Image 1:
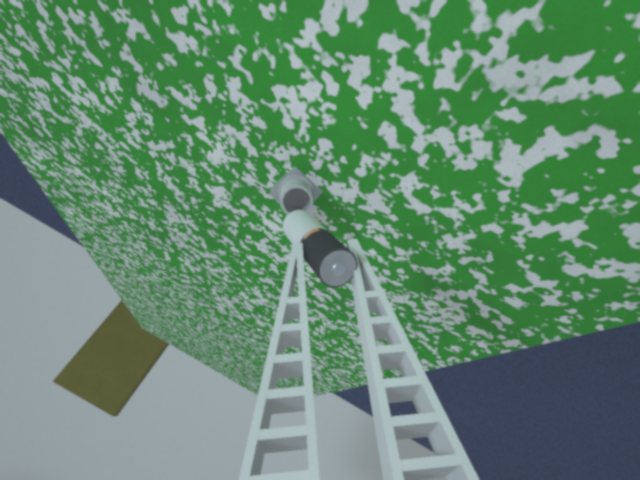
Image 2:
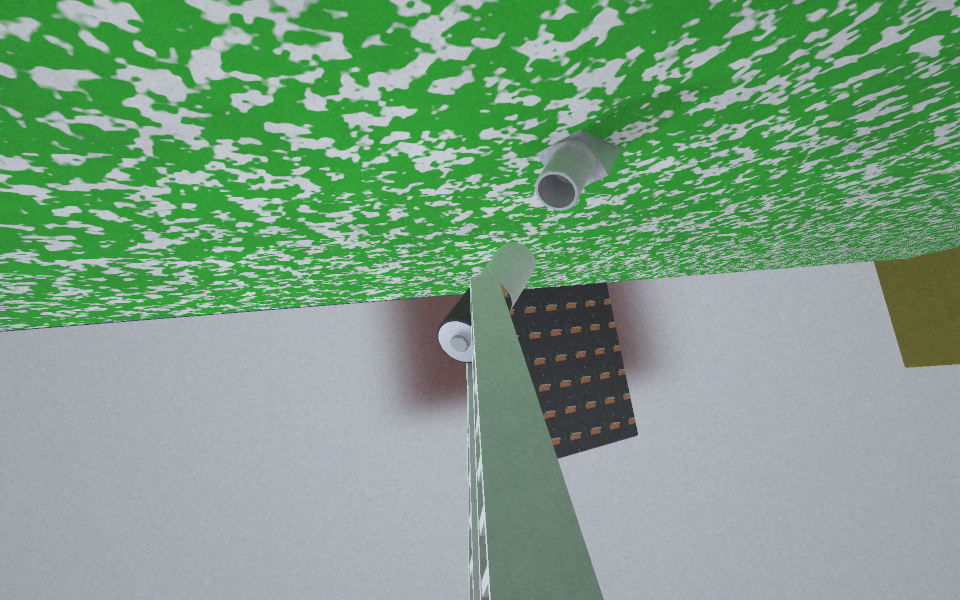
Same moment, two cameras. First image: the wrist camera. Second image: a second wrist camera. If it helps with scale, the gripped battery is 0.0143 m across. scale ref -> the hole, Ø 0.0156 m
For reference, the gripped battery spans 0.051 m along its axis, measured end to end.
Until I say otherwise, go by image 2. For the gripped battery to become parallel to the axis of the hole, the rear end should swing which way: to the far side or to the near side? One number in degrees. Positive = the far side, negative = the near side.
14
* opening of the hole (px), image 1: (296, 201)
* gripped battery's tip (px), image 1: (298, 225)
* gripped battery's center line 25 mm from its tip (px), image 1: (315, 243)
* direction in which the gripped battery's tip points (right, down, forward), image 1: [-0.33, -0.33, 0.88]
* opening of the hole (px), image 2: (556, 191)
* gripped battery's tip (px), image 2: (516, 261)
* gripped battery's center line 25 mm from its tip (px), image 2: (492, 296)
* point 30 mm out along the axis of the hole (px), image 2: (531, 234)
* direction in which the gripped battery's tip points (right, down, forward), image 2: [0.35, -0.49, 0.79]
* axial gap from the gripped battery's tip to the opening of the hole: 45.6 mm
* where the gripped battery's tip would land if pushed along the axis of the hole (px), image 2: (555, 191)
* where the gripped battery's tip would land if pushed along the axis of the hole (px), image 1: (296, 201)
